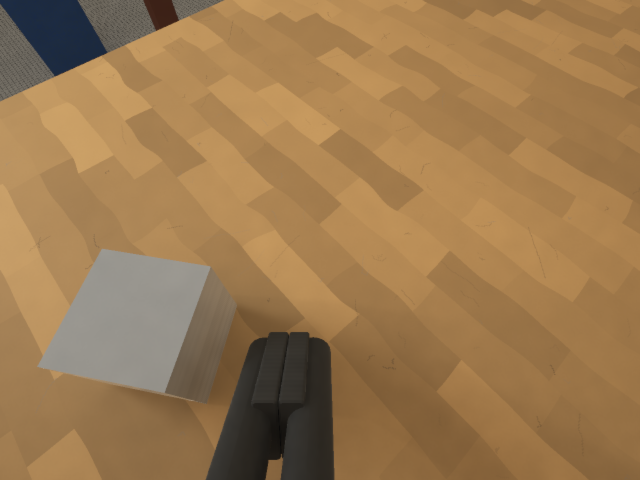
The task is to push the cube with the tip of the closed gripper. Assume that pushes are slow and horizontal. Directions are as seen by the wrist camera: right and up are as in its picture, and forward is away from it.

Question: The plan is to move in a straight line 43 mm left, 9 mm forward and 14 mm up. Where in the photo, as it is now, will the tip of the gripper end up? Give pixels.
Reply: [168, 306]

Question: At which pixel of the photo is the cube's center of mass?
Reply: [156, 329]

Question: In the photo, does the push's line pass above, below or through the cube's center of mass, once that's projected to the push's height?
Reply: Above it

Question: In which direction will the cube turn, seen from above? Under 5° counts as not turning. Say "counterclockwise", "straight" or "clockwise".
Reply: counterclockwise

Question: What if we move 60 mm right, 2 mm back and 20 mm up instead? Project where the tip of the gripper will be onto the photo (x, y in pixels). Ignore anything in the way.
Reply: [480, 295]
